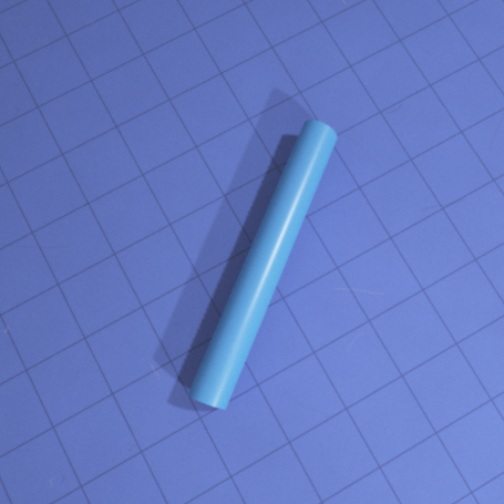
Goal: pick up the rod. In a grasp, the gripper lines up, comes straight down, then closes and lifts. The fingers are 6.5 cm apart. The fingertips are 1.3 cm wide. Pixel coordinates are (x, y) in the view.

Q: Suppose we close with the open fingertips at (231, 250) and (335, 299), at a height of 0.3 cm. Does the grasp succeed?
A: Yes
